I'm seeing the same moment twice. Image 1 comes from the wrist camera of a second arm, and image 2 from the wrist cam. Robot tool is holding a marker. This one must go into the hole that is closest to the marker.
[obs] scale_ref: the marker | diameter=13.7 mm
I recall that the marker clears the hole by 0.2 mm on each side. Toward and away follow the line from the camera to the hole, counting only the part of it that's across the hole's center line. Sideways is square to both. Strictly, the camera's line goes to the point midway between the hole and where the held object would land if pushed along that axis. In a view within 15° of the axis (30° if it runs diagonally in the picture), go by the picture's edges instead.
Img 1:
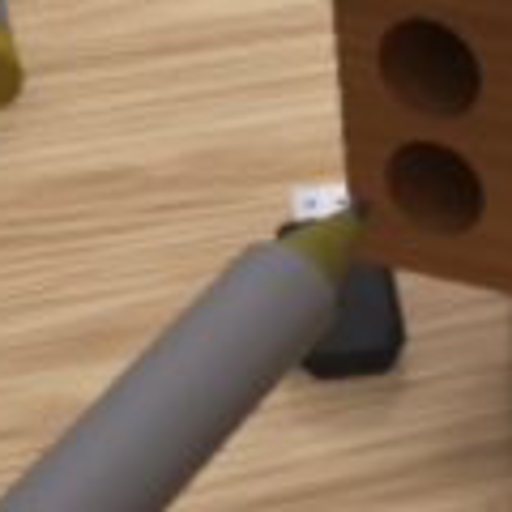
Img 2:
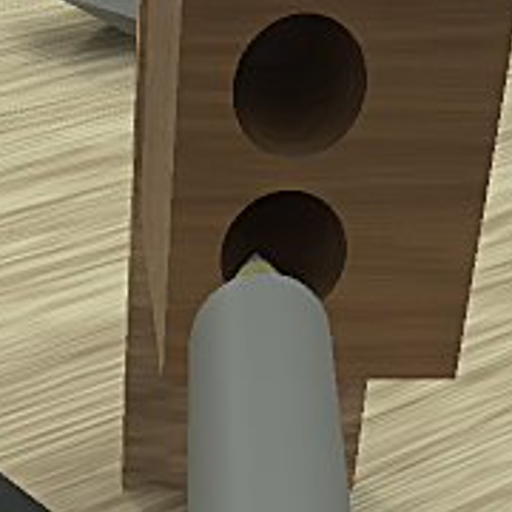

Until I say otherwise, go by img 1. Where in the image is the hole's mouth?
(434, 188)
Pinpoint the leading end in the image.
(366, 202)
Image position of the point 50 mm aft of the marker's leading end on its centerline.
(139, 445)
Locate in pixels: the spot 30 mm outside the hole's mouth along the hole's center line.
(331, 315)
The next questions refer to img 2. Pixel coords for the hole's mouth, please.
(283, 256)
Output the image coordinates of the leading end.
(255, 261)
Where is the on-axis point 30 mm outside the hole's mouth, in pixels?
(316, 365)
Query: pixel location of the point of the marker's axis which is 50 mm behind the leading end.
(267, 500)
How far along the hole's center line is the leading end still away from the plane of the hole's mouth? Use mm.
10.6 mm
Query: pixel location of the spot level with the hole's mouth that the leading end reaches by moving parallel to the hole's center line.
(246, 226)
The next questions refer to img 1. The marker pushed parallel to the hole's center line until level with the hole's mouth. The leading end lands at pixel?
(402, 160)
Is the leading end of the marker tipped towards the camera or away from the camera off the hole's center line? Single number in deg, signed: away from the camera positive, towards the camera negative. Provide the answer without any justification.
-4
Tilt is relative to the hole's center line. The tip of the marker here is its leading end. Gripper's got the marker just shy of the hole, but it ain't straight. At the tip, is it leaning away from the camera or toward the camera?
Toward
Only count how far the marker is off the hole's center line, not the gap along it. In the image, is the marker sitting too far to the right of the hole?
No
